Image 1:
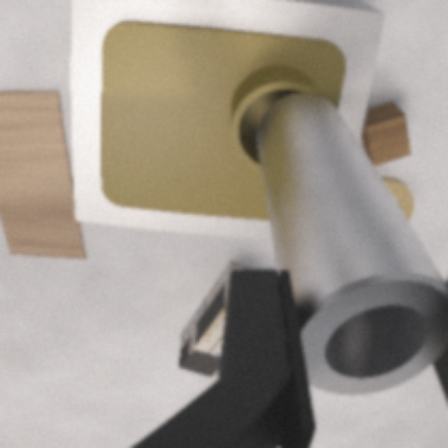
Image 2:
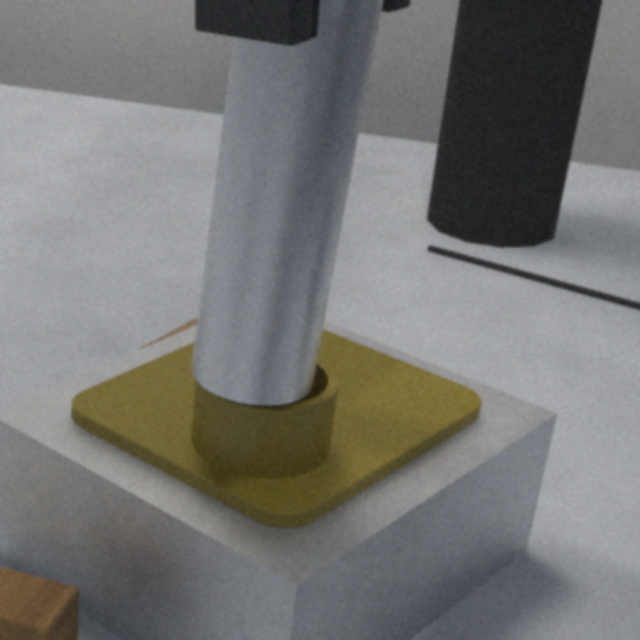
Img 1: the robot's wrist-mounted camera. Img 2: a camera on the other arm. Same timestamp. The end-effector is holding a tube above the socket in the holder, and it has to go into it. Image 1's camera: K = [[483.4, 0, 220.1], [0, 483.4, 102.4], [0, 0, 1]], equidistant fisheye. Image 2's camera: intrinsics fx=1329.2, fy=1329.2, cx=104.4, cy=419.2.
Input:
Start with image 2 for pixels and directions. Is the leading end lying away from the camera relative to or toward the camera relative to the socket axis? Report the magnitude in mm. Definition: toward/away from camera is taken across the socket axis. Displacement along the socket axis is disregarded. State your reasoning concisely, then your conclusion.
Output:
Image 2: leading end at (252, 374), socket at (266, 375)
Image 1: leading end at (300, 135), socket at (282, 130)
Let g be the gap along the axis, d the offset away from image 2's camera, and s the offset to the right in image 2
s ≈ -3.6 mm
In image 2 it looks -0.1 mm out along the axis: 0.89 g + 0.45 d = -0.1
In image 1 it looks 5.3 mm across the axis (right is positive): -0.97 d - 0.23 s = 5.3
Solving: g = 2.2 mm, d = -4.6 mm
Answer: 4.6 mm toward
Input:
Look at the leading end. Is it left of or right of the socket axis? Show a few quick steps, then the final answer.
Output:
Leading end at (252, 374), socket at (266, 375)
Gap along the axis ≈ 2.3 mm
Pushed straight in, it lands at (251, 382)
Its miss has a component of 14.9 px left
Scale that way ≈ 4.18 px/mm
Offset = 14.9 / 4.18 = 3.6 mm
Answer: left
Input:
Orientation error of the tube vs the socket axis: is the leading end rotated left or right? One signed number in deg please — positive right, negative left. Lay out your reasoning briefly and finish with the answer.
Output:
Leading end at (252, 374)
50 mm back along its center line: (283, 175)
If it were straight, that would be at (270, 172)
The difference has a component of 12.3 px right
At about 4.58 px/mm, that's 12.3 / 4.58 = 2.7 mm
Its tail end leans asin(2.7 / 50) = 3° that way, so its leading end points left
Answer: -3
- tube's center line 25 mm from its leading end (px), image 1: (313, 167)
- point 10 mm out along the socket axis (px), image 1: (286, 143)
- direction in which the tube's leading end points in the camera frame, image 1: [0.01, -0.30, 0.95]
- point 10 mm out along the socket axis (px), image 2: (270, 338)
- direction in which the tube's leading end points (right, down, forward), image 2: [-0.08, 0.86, 0.51]
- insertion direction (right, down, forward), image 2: [-0.03, 0.87, 0.49]
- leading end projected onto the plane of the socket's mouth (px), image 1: (299, 132)
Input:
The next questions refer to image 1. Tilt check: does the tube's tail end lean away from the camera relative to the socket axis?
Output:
no
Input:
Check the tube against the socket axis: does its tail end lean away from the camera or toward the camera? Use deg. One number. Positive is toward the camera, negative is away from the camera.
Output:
3
